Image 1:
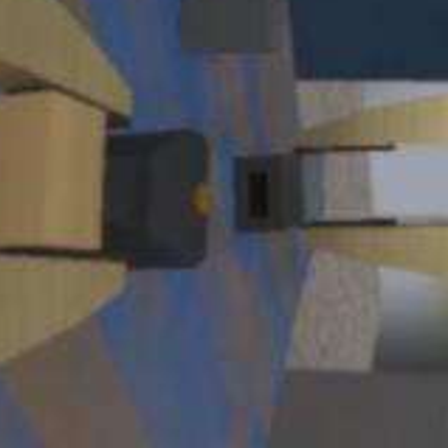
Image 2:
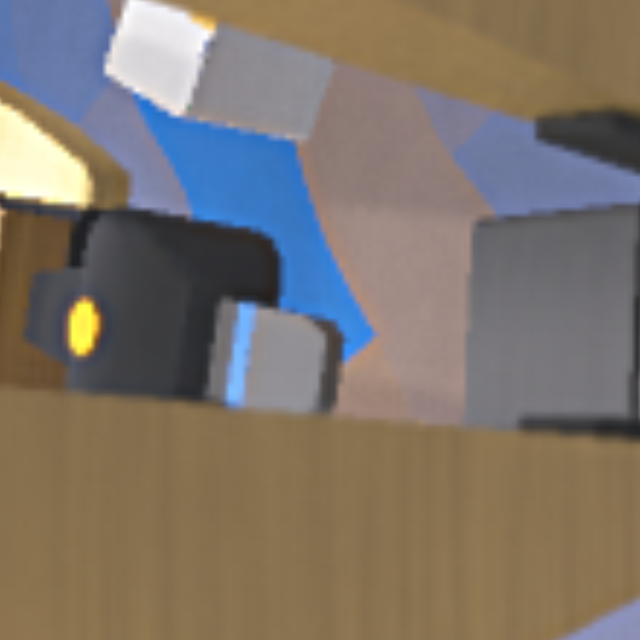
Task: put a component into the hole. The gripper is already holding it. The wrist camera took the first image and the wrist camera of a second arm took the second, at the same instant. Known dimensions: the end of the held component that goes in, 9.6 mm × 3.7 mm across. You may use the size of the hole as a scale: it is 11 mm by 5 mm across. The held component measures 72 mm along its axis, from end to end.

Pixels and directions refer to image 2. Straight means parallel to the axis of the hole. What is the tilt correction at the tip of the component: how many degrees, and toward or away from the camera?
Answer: 2° away from the camera
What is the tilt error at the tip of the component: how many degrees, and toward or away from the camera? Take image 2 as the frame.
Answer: 2° toward the camera
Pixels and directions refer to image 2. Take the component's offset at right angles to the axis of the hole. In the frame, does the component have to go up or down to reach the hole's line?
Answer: It has to go up in the frame.
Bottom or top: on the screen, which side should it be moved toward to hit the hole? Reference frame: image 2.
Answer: top
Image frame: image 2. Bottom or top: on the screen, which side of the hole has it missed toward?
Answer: bottom
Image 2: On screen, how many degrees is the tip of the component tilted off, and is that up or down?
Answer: 10°, down
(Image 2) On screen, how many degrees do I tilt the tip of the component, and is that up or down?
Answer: 10°, up
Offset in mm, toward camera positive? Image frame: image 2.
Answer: -1.9 mm
